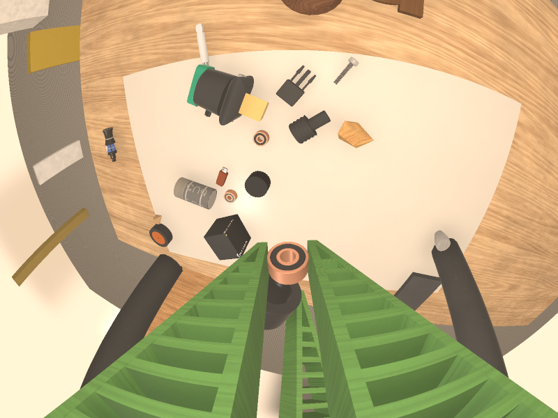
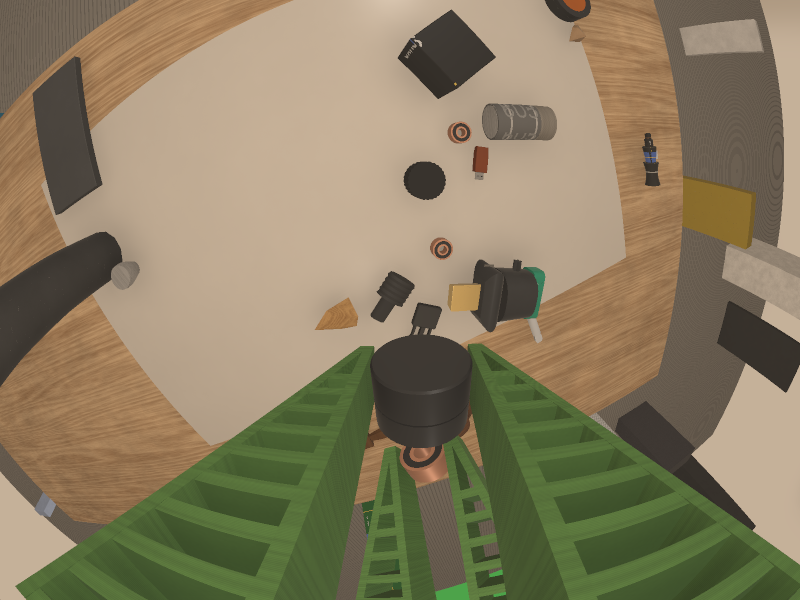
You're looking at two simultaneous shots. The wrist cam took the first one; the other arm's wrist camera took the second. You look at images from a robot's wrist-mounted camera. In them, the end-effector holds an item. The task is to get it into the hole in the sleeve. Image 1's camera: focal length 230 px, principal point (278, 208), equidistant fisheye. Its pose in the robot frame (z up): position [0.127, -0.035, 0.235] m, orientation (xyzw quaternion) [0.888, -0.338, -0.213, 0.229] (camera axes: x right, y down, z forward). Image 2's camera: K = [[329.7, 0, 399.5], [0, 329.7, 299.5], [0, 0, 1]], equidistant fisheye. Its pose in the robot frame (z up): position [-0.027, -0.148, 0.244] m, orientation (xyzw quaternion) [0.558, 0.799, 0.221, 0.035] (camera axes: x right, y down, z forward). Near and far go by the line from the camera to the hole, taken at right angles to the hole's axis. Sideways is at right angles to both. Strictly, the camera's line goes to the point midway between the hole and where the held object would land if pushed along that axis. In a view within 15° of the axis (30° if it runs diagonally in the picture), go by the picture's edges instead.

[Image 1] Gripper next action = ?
Swing the item's rear end 19° right and 10° away from the camera, pivoting on its leading end. Then push it straight in.
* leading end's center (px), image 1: (288, 268)
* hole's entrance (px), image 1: (275, 288)
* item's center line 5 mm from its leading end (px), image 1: (288, 261)
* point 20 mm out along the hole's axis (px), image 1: (287, 268)
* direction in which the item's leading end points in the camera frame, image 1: [0.05, 0.78, 0.62]
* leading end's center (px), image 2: (422, 450)
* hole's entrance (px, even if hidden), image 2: (421, 414)
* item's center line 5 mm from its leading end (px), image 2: (426, 457)
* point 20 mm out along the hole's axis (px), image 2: (422, 449)
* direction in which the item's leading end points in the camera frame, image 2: [-0.41, -0.84, -0.36]
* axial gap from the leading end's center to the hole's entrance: 20.6 mm
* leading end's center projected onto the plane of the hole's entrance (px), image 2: (421, 414)
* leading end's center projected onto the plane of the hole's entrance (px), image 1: (275, 289)
